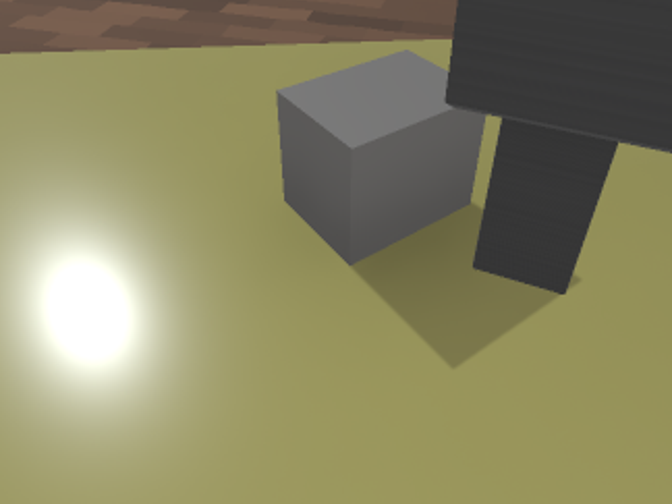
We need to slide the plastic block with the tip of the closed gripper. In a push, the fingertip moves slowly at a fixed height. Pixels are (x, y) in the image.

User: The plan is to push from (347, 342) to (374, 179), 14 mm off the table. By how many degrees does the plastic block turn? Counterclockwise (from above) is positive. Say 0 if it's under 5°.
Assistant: -13
